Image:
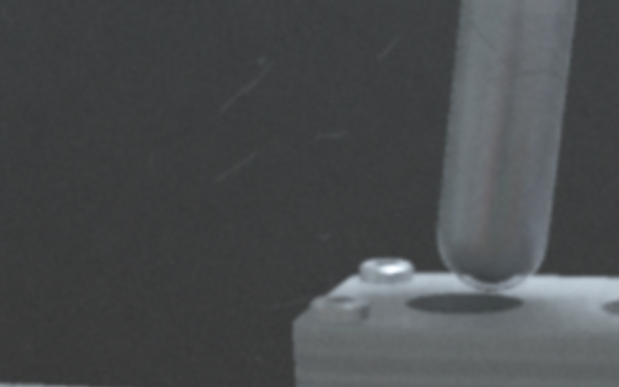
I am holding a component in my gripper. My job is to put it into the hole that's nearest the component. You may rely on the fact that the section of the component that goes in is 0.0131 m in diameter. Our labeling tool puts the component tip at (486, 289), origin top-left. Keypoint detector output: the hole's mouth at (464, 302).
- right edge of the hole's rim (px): (524, 302)
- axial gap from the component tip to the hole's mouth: 1.5 mm
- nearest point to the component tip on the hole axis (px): (464, 290)
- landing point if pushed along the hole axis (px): (486, 301)
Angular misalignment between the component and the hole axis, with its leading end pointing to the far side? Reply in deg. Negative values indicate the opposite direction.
-2
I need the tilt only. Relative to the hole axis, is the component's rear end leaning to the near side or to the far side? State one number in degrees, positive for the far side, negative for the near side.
+2
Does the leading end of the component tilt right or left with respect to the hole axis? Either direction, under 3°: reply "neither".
left
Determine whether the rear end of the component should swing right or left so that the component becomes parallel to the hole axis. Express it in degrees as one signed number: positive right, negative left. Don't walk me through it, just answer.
-8
